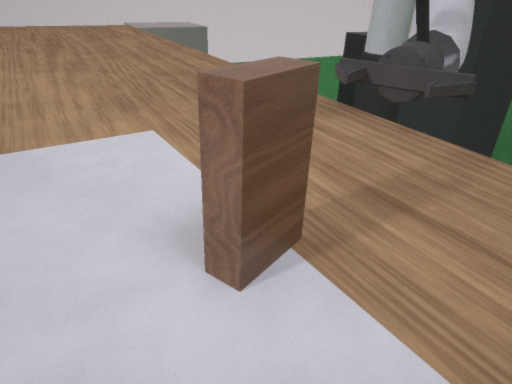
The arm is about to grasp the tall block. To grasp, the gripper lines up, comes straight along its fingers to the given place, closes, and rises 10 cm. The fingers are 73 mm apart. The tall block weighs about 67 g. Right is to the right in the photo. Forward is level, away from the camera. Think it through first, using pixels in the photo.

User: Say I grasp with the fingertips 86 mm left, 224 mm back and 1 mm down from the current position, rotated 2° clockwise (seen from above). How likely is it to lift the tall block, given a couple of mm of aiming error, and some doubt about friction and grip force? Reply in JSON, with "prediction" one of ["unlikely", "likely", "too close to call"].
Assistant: Open fingertips: (262, 181) and (431, 242)
Their height above the table: 46 mm
Way in: a finger hits the tall block at (292, 150).
Answer: {"prediction": "unlikely"}
